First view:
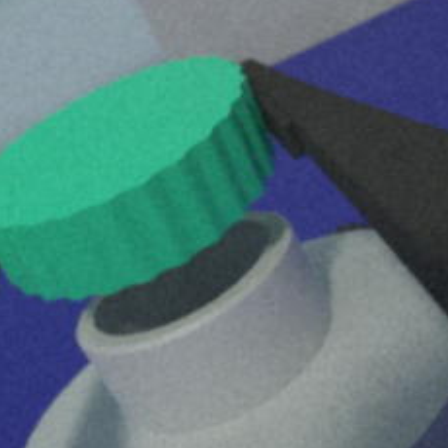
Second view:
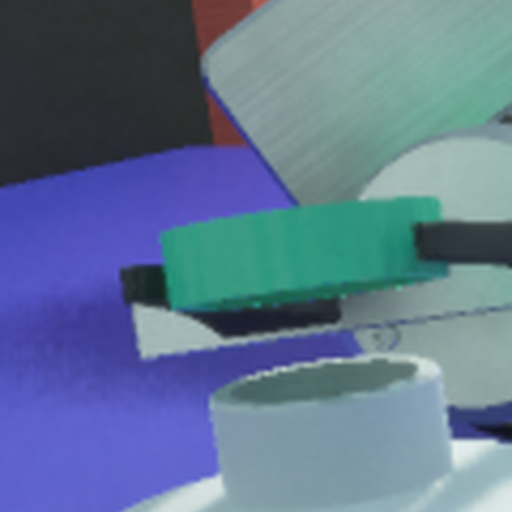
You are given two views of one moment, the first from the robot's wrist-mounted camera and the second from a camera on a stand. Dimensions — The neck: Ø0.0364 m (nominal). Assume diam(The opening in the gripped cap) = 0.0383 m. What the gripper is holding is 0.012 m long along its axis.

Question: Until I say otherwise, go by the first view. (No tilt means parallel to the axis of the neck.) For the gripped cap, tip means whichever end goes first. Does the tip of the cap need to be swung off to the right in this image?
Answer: Yes.
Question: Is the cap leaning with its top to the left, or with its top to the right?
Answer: Top to the right
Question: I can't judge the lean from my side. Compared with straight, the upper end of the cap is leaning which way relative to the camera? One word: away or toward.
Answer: toward
